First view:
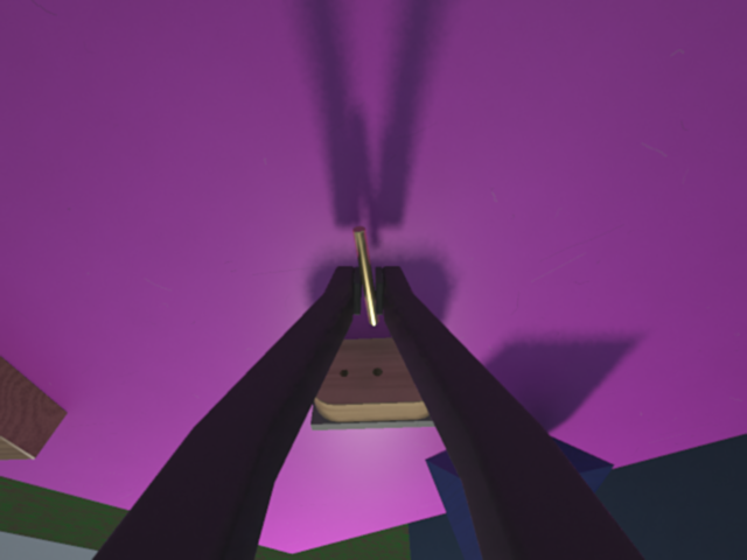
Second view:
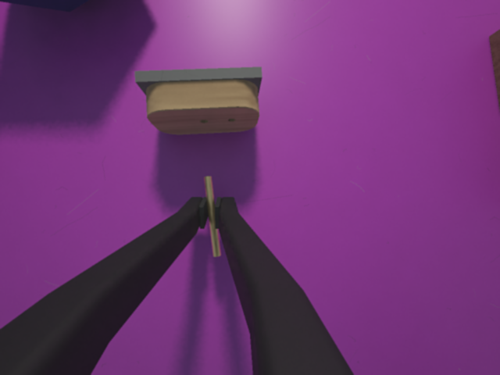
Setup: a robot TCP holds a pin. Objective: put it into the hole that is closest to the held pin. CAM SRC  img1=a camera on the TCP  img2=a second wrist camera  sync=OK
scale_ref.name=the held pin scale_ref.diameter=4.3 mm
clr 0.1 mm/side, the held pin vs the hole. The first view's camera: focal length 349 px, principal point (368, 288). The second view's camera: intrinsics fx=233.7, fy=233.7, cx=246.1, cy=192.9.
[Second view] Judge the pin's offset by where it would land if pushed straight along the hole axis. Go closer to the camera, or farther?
Closer.

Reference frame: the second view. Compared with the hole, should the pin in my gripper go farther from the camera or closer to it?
It should go closer to the camera.

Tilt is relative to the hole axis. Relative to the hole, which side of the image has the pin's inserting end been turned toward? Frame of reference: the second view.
Left

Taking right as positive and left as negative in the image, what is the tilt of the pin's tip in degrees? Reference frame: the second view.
-4°

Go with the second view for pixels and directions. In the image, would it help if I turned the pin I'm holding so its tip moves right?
Yes
